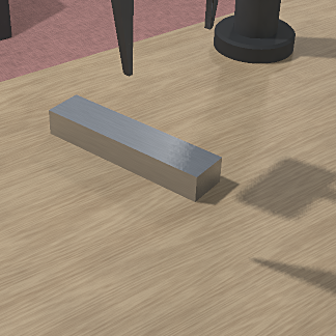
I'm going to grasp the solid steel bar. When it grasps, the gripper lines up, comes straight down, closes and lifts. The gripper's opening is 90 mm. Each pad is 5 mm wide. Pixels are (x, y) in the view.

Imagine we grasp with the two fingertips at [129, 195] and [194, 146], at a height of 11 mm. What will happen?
It swings in the fingers, since they grip too far from its center of mass.
